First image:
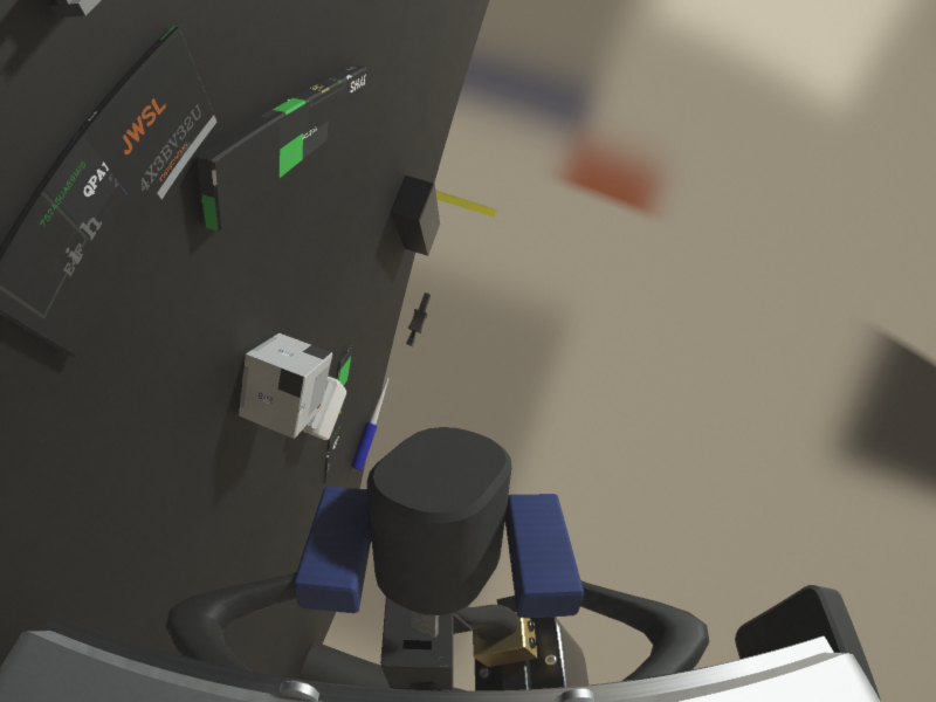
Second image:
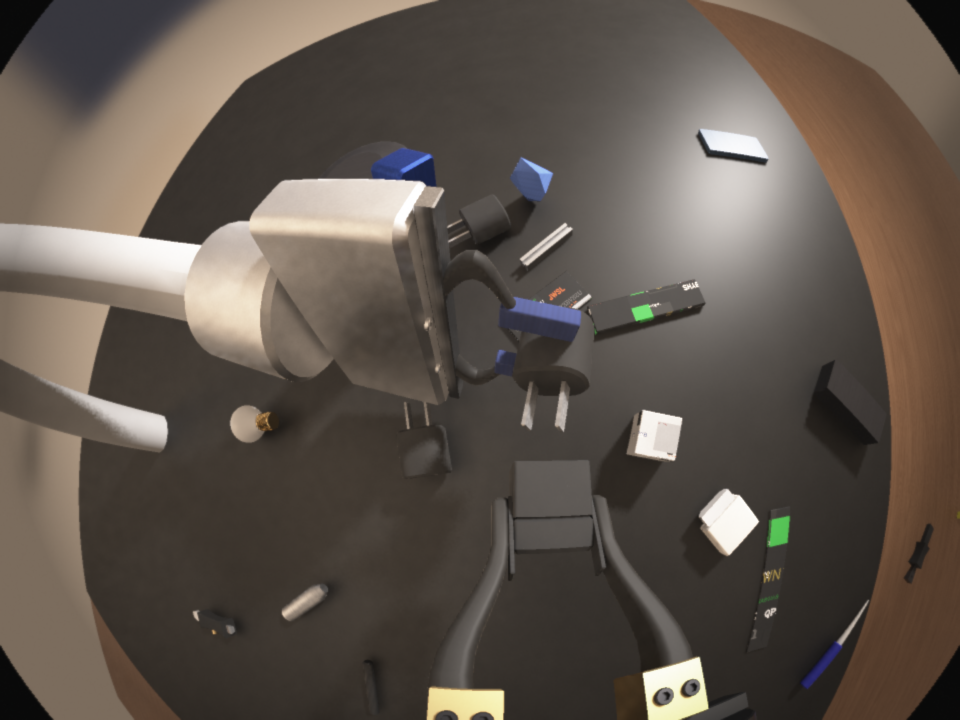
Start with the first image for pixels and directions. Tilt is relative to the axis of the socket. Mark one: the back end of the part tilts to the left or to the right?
right
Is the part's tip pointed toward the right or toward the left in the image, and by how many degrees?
Toward the left, 3°
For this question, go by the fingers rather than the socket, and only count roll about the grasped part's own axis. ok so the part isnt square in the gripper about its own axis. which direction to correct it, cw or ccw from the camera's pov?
ccw
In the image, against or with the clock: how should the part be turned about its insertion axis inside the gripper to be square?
against the clock
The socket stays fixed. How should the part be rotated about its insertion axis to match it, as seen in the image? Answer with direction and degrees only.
counterclockwise 28 degrees
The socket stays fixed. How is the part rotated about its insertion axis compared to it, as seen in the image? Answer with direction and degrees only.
clockwise 28 degrees
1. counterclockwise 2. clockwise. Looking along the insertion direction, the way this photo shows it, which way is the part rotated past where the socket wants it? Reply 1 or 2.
2
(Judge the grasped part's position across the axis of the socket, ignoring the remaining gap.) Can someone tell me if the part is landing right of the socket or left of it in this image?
It's landing right of it.
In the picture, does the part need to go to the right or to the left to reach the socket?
It needs to go to the left.
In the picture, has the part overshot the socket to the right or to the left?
It has overshot to the right.
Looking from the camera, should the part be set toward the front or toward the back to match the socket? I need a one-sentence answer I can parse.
It should be set toward the back.
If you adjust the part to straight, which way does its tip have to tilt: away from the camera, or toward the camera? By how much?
Away from the camera, 12 degrees
